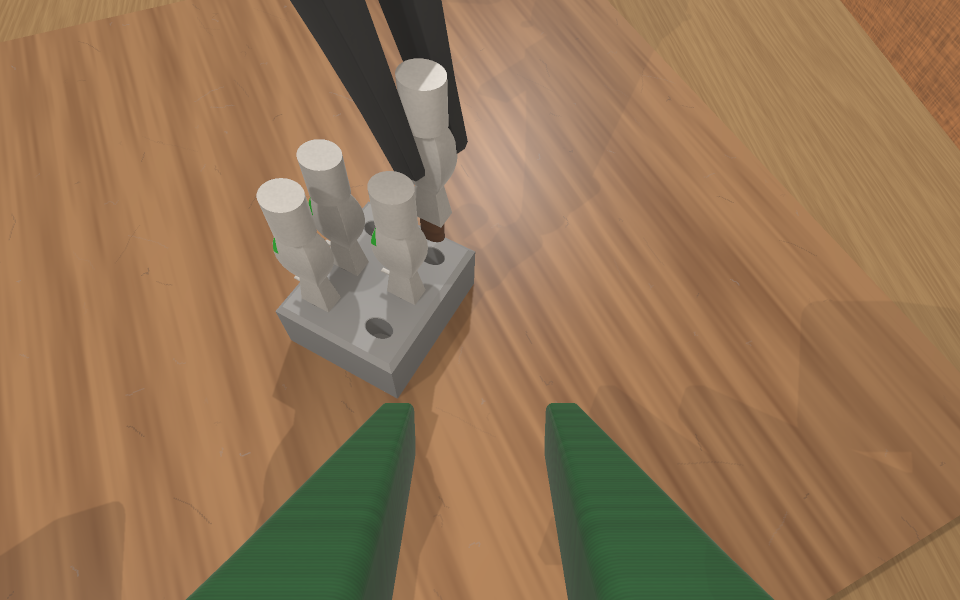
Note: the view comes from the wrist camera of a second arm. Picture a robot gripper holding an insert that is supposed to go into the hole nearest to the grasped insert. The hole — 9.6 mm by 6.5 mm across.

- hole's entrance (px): (431, 255)
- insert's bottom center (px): (433, 234)
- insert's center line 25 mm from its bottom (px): (429, 182)
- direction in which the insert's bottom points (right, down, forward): [-0.02, 0.51, 0.86]
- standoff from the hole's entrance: 13 mm
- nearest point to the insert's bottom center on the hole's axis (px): (429, 232)
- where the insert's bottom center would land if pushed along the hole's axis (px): (434, 258)

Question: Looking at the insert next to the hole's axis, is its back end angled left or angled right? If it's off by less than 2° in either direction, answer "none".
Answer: none

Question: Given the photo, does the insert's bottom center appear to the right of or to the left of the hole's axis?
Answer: right

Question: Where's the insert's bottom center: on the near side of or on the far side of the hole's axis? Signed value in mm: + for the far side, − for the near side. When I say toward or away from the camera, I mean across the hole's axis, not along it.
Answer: -1

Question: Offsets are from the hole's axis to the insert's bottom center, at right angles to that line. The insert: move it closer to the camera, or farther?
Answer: Farther

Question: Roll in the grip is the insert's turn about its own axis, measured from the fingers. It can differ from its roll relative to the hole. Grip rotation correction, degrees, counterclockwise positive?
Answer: -17°

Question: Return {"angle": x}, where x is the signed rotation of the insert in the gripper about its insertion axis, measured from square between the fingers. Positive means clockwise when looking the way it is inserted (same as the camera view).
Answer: {"angle": -17}

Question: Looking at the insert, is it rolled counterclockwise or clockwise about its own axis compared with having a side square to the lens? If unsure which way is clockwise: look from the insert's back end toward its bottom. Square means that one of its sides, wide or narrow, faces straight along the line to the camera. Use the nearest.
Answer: clockwise
